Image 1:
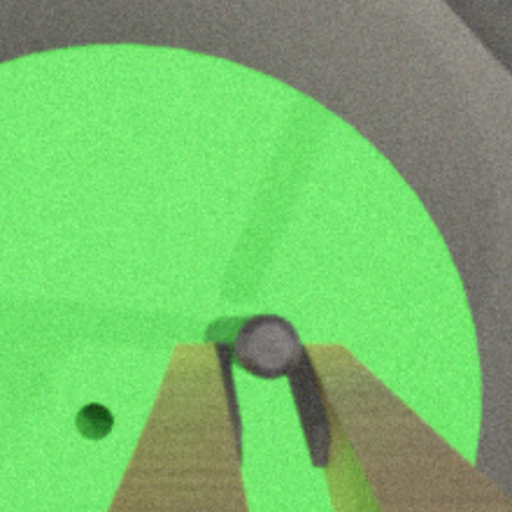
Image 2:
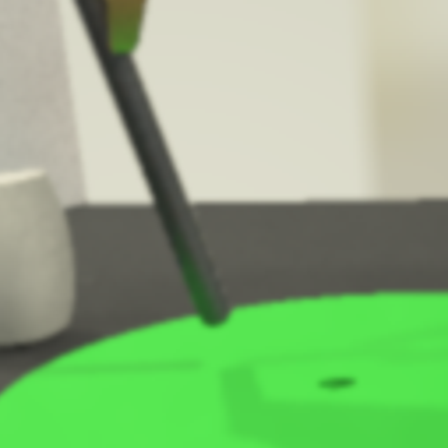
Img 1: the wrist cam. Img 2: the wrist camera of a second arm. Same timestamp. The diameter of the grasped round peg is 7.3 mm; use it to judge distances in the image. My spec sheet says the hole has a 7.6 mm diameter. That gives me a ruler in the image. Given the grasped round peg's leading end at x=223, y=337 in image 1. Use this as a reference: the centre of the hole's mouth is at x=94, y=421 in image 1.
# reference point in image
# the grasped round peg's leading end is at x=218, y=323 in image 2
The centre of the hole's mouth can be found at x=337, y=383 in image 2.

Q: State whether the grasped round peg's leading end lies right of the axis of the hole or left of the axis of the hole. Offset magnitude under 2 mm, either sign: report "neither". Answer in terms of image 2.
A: Left
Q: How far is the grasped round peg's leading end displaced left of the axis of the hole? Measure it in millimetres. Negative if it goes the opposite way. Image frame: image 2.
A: 23.1
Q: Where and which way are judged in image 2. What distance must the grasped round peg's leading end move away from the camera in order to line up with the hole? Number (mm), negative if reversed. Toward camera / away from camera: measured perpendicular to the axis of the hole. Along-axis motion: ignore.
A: -20.2
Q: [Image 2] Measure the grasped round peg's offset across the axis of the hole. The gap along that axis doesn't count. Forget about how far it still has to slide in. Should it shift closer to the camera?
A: Yes
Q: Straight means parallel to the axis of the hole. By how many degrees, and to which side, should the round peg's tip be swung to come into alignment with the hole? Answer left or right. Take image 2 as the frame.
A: 14 degrees, left
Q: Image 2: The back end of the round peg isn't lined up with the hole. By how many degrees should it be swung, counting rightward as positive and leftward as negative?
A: +14°
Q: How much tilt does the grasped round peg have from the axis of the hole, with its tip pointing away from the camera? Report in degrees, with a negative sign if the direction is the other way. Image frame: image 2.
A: 3
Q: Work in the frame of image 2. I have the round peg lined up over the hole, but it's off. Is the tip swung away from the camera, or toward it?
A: Away from the camera.
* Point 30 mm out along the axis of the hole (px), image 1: x=86, y=487
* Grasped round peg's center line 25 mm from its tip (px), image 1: x=234, y=339
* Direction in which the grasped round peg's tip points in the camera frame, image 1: [0.02, 0.16, 0.99]
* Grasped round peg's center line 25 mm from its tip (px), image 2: x=176, y=216
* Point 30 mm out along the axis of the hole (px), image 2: x=325, y=233
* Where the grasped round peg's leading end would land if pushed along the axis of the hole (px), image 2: x=223, y=365
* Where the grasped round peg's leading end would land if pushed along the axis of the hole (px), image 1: x=219, y=323
